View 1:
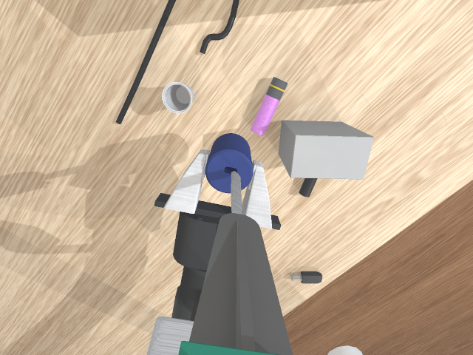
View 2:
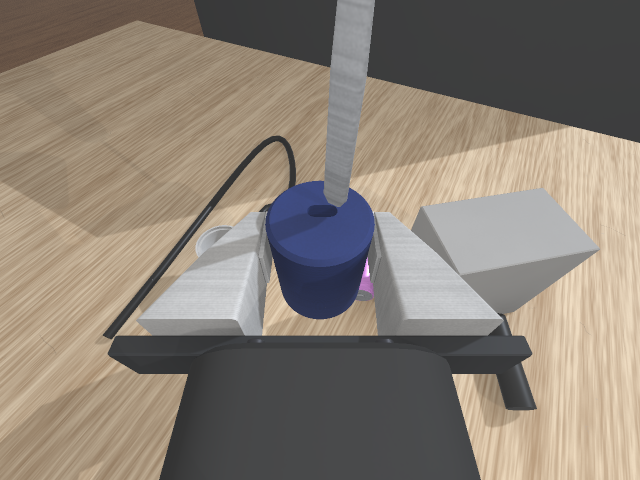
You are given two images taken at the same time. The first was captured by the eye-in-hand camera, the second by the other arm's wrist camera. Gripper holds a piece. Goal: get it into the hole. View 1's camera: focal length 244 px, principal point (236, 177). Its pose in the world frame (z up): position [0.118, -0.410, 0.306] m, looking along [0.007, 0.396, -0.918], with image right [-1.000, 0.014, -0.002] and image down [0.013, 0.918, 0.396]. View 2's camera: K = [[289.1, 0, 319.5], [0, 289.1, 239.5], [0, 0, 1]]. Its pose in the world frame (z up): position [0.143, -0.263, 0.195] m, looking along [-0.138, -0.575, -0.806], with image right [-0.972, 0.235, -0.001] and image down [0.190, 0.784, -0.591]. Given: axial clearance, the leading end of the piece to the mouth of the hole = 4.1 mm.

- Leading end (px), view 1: (235, 173)
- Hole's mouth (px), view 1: (230, 170)
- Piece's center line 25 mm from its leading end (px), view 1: (236, 188)
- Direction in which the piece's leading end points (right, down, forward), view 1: [-0.01, -0.45, 0.89]
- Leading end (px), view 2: (334, 203)
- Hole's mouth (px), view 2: (322, 210)
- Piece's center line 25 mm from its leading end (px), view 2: (340, 147)
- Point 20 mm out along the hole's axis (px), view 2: (322, 170)
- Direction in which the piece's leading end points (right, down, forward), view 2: [-0.03, 0.54, 0.84]
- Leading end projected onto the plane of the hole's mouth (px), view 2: (334, 210)
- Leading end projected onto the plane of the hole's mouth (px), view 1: (235, 171)
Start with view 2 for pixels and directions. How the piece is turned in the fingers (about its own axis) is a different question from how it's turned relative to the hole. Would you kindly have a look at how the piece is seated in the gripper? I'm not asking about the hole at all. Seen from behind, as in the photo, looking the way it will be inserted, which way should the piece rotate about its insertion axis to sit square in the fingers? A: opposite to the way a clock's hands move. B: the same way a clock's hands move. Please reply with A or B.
A
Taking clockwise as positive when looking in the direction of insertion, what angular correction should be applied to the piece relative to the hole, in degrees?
-31°
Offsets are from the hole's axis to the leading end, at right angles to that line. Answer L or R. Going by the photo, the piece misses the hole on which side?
R
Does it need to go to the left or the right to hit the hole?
left
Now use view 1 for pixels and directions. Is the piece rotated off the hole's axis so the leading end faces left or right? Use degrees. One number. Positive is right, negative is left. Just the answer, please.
-1
